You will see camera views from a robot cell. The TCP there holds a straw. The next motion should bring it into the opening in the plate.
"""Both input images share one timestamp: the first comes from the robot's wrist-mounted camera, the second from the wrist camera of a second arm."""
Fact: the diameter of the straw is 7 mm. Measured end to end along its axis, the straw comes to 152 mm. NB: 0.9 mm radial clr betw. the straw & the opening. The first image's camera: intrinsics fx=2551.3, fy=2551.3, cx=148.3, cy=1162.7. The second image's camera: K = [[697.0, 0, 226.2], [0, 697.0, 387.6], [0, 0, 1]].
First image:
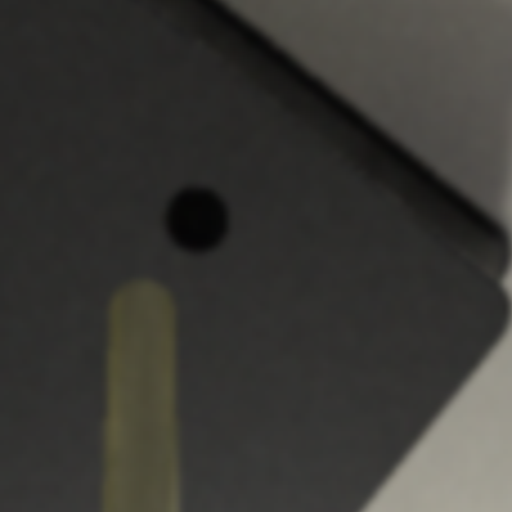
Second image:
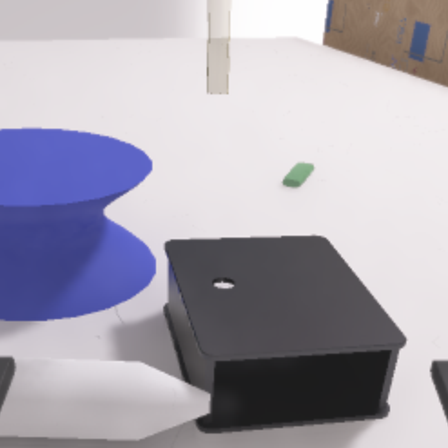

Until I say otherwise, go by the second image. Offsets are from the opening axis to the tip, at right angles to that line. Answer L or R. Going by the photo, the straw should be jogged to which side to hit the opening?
R

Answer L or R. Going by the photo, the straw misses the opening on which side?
L

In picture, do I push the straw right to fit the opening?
Yes

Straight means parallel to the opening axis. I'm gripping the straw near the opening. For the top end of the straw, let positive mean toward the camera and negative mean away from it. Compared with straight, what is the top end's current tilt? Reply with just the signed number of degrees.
-9

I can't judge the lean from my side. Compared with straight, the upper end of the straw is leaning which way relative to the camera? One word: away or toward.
away

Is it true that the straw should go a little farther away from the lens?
Yes
